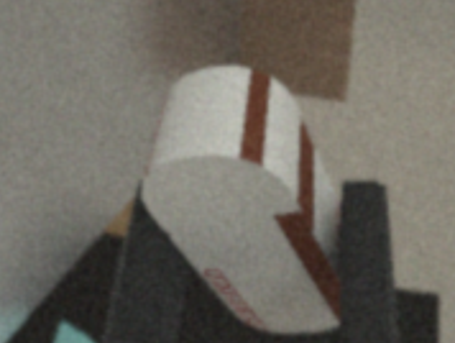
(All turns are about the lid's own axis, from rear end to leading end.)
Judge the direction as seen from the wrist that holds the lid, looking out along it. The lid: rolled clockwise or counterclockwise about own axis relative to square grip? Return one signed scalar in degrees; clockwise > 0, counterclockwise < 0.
-16
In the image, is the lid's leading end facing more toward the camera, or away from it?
Away
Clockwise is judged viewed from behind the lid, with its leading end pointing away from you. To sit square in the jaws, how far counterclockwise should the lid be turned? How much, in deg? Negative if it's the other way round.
-16
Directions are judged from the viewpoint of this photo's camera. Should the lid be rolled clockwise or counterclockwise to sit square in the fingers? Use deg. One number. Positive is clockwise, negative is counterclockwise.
+16
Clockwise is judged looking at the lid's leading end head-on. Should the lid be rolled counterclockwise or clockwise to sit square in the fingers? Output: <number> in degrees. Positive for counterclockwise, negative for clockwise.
+16
